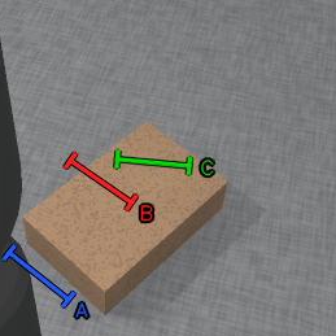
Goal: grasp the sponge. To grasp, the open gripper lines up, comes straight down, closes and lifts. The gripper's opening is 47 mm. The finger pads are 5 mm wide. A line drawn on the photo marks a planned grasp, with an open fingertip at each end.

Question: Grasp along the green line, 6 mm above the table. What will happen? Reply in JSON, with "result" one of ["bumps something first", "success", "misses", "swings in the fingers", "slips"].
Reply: {"result": "slips"}
